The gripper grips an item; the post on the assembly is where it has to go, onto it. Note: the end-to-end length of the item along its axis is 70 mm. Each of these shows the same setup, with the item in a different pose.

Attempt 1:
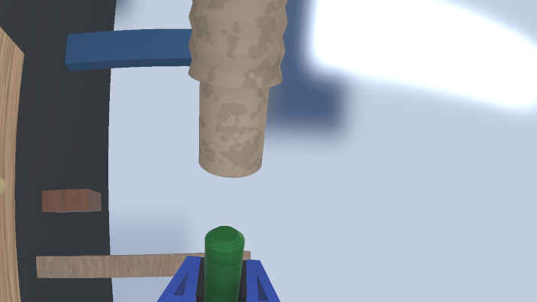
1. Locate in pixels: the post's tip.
[225, 233]
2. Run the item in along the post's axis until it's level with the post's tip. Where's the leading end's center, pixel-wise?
[226, 229]

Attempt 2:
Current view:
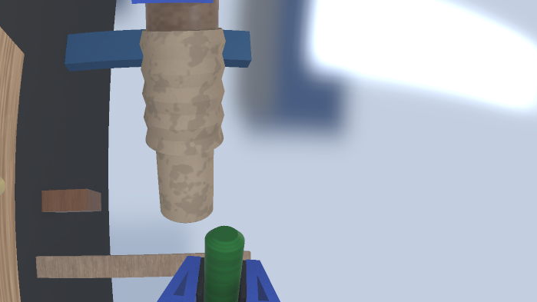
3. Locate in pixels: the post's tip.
[225, 233]
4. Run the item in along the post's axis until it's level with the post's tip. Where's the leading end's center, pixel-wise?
[186, 213]

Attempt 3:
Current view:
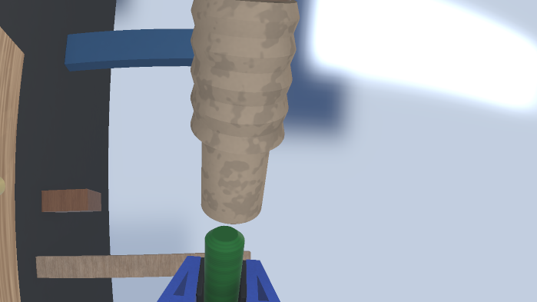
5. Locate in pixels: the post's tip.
[225, 233]
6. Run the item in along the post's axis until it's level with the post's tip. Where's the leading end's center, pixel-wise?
[229, 236]

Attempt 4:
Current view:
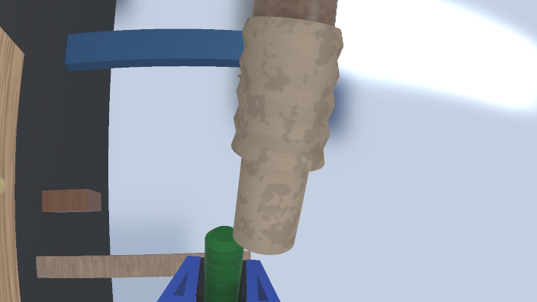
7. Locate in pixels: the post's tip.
[225, 233]
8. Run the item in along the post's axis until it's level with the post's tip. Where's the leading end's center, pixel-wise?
[260, 255]

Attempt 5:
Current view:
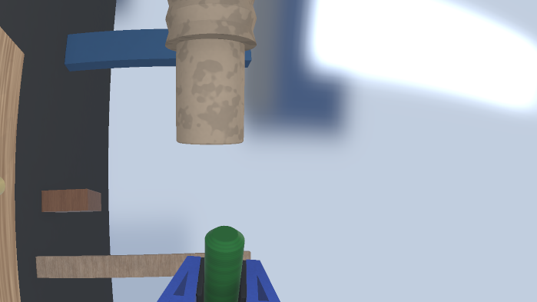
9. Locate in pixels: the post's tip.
[225, 233]
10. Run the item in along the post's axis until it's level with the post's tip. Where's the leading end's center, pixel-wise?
[207, 235]

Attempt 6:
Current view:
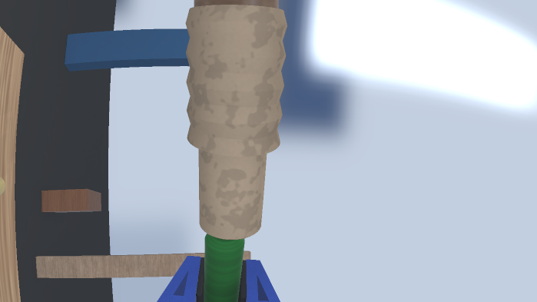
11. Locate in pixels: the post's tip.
[225, 233]
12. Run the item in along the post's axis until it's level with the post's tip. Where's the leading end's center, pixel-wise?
[228, 246]

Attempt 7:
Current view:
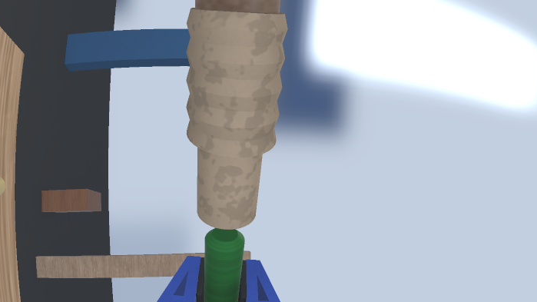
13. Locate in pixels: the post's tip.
[225, 233]
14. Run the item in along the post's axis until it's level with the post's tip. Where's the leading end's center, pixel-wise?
[225, 233]
